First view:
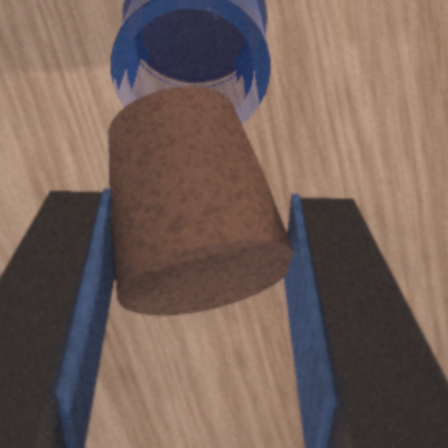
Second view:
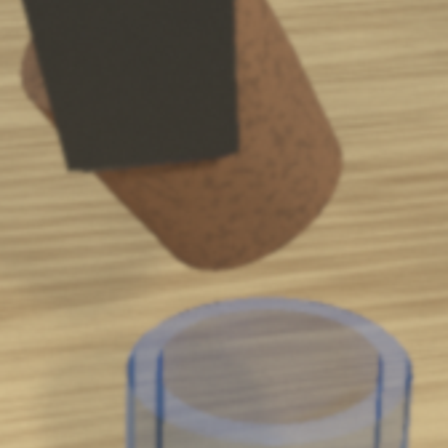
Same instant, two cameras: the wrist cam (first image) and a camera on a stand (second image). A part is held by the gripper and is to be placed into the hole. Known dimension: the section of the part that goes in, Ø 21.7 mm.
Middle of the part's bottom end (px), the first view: (172, 126)
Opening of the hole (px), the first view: (190, 70)
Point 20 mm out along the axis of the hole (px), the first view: (185, 122)
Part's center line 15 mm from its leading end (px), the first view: (193, 218)
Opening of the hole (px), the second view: (270, 364)
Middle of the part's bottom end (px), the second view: (253, 193)
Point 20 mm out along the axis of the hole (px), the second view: (276, 178)
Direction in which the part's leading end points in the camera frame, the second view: [0.41, 0.72, 0.56]
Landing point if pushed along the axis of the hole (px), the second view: (248, 353)
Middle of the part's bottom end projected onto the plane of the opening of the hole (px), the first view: (178, 81)
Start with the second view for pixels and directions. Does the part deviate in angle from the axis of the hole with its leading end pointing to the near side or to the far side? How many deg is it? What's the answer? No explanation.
17° to the far side
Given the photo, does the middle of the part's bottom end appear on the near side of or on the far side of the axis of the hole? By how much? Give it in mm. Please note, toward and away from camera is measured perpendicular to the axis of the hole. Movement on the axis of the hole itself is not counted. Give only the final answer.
2.0 mm to the far side
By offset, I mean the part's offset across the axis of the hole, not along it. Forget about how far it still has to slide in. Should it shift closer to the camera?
Yes
